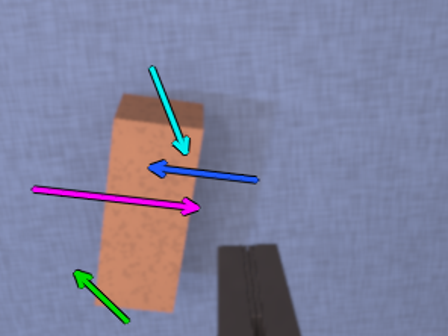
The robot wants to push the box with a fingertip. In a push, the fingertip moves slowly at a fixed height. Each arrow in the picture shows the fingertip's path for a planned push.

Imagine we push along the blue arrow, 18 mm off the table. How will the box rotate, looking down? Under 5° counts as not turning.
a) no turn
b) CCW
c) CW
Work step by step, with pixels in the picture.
The push goes from [255, 179] to [151, 167].
In the picture, it goes mostly left.
The center of mass is at [148, 205].
The push's line passes above the center of mass.
Pushing left, above the center of mass, turns it counterclockwise.
Answer: b
